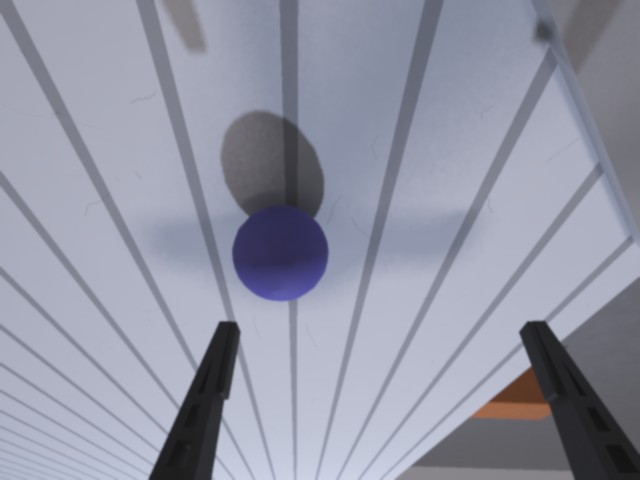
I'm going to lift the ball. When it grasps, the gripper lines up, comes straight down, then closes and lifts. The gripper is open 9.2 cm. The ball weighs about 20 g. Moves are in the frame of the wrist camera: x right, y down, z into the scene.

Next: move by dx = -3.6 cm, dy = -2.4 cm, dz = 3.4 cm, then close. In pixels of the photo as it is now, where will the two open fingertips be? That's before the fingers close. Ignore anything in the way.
[171, 251] and [389, 249]

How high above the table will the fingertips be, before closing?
1.9 cm

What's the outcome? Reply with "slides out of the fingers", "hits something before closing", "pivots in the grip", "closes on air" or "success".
success

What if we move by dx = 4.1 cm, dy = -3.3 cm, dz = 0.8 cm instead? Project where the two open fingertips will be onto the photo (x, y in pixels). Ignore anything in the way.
[359, 228] and [628, 226]

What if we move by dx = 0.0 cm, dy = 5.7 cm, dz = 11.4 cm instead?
[278, 372] and [421, 372]
